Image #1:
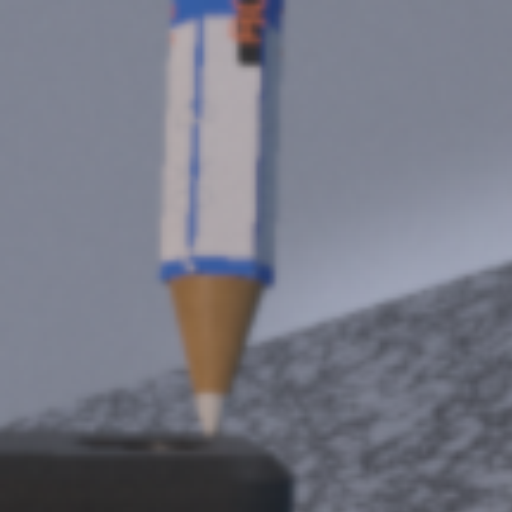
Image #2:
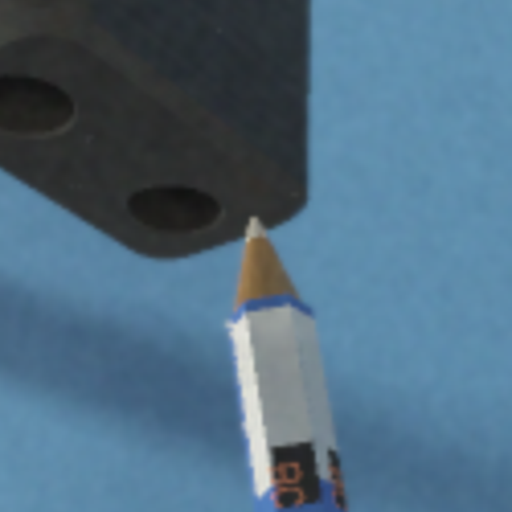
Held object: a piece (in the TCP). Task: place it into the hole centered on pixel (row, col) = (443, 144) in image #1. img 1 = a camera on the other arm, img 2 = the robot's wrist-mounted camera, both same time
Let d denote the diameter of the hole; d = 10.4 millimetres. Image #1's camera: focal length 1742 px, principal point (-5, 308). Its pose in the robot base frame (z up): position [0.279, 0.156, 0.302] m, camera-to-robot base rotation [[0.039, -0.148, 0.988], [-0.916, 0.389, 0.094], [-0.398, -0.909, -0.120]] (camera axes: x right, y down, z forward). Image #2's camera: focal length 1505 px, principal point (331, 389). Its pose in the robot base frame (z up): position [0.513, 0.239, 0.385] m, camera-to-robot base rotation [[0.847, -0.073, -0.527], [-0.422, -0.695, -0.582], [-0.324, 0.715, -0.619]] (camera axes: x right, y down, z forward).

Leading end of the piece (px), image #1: (210, 434)
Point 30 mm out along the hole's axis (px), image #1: (149, 55)
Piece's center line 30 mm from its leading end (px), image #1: (224, 78)
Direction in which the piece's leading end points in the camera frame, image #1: [-0.06, 0.99, -0.16]
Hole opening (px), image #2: (174, 212)
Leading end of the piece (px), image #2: (254, 220)
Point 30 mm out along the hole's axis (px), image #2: (160, 463)
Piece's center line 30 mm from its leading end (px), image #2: (293, 461)
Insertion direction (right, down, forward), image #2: [0.00, -0.92, 0.40]
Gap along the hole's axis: 0.2 mm
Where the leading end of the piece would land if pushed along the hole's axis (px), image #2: (254, 218)
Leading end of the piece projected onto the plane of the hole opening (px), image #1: (210, 437)

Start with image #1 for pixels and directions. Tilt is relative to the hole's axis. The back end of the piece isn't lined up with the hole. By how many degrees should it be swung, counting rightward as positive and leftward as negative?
-2°

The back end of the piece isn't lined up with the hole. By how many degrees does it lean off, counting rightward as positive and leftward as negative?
+2°

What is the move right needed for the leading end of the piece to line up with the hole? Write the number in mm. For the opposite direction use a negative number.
-5.2

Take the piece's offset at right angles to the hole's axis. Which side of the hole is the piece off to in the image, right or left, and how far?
Right, 5.2 mm

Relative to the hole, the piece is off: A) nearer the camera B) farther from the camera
B

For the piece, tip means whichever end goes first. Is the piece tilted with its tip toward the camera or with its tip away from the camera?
It's tilted 10° with its tip toward the camera.

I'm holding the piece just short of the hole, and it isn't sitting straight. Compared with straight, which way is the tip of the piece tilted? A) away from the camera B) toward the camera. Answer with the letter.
B
